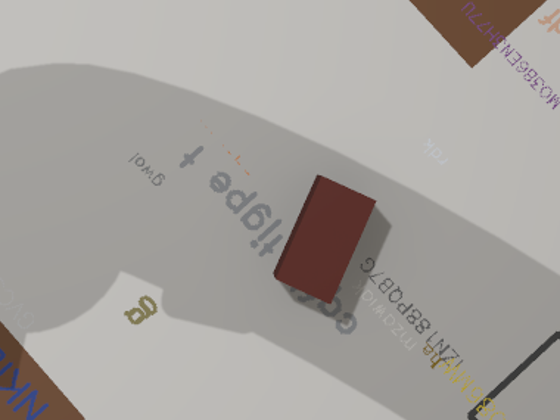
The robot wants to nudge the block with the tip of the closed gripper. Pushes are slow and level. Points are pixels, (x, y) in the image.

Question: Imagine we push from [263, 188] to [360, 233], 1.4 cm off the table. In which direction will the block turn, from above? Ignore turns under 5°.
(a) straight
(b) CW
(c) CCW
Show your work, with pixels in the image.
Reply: In the image, it goes mostly right.
The center of mass is at [323, 237].
The push's line passes above the center of mass.
Pushing right, above the center of mass, turns it clockwise.
Answer: b
